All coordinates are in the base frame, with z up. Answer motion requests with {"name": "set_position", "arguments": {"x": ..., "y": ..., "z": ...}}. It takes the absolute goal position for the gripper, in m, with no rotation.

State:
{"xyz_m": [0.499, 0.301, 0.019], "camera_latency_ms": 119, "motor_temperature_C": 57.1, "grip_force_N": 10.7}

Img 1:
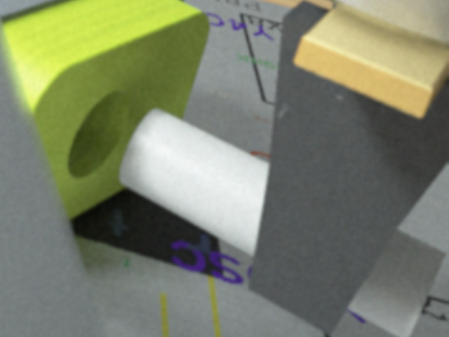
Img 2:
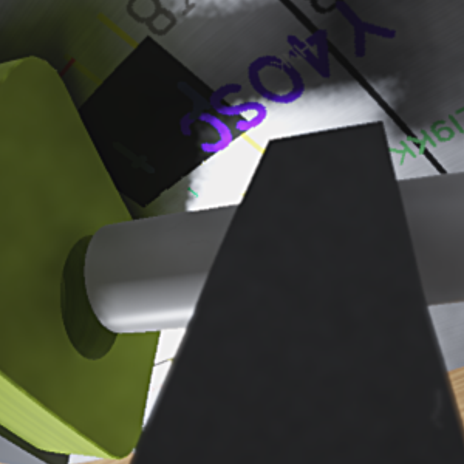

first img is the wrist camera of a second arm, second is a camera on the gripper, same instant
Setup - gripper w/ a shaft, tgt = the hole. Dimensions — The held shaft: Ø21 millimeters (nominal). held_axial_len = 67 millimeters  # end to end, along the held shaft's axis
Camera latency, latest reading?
119 ms
